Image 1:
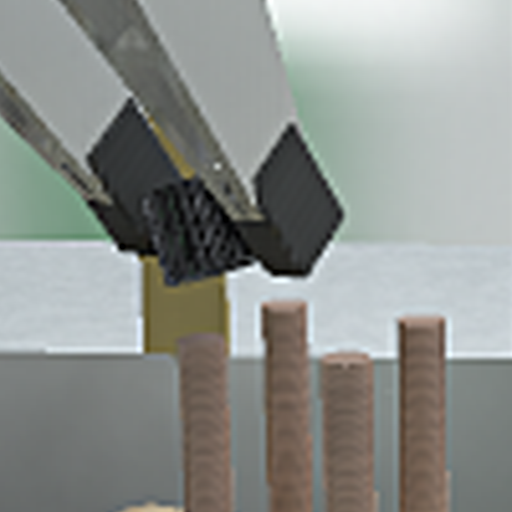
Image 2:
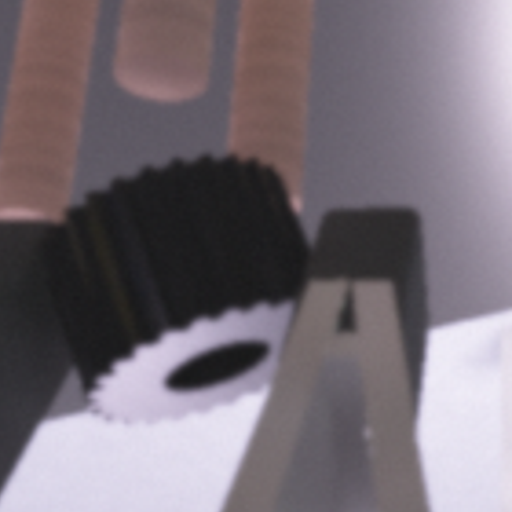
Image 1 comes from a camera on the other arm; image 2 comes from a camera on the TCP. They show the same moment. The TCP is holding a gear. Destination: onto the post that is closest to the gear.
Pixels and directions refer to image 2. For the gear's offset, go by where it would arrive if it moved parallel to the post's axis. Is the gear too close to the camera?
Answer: No.
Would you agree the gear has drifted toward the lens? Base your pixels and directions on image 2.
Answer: No
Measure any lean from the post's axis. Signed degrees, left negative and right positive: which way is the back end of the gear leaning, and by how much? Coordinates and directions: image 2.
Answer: +22°
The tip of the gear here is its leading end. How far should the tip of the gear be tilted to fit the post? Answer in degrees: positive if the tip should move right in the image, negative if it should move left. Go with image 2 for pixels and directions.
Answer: +22°
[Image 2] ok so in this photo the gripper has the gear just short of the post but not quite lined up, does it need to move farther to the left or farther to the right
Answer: farther to the left
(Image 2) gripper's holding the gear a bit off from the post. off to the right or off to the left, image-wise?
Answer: to the right
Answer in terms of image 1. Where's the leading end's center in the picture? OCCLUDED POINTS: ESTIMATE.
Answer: (231, 267)
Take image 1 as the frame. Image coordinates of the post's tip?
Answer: (201, 339)
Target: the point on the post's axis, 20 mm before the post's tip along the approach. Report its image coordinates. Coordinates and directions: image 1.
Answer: (197, 218)
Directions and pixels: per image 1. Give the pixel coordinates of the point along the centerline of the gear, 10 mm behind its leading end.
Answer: (213, 209)
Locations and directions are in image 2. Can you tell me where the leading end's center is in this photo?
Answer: (166, 221)
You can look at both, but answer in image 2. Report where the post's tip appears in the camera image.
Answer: (161, 78)
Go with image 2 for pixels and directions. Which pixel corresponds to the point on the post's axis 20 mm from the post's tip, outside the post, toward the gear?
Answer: (136, 285)
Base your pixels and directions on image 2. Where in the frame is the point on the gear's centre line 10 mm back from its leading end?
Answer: (200, 317)
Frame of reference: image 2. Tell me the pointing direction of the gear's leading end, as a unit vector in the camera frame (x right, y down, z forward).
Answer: [-0.40, -0.84, 0.38]
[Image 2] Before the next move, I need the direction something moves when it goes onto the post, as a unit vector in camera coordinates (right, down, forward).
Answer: [-0.02, -0.89, 0.45]
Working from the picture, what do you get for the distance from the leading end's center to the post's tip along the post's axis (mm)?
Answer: 10.6 mm
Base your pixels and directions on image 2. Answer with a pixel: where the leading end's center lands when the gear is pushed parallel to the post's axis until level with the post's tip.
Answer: (178, 119)
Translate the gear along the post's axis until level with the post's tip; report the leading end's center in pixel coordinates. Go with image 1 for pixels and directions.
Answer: (233, 330)
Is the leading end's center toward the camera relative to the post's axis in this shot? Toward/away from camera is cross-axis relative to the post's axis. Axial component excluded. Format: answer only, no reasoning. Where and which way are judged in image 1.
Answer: No
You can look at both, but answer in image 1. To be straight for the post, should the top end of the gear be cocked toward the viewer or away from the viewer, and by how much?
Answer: Toward the viewer, 17°
